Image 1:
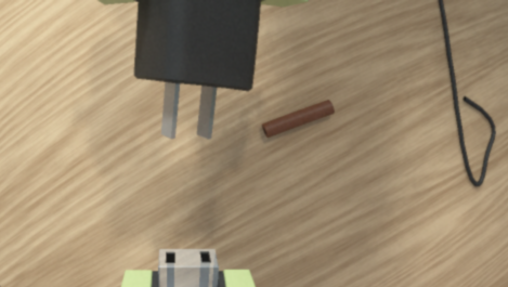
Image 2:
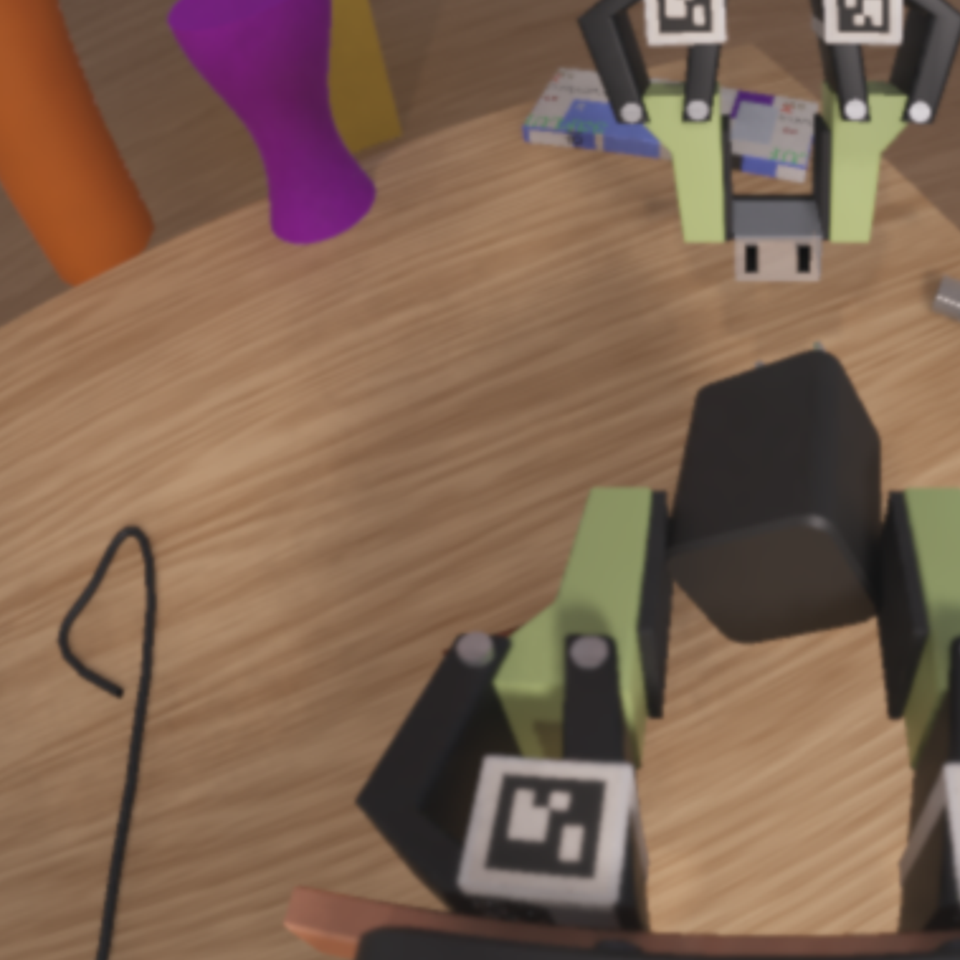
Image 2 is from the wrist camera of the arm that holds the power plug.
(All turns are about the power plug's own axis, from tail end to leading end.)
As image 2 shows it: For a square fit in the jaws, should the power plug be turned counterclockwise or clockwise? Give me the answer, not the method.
clockwise

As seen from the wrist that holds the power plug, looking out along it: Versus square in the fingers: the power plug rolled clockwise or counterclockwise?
counterclockwise
